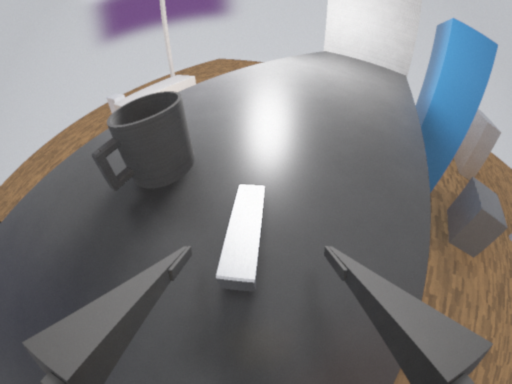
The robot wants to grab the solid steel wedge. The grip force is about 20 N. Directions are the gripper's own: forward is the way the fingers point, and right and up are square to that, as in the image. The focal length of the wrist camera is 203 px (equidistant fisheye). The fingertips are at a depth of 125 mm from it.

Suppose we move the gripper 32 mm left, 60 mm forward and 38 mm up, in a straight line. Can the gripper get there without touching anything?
Yes
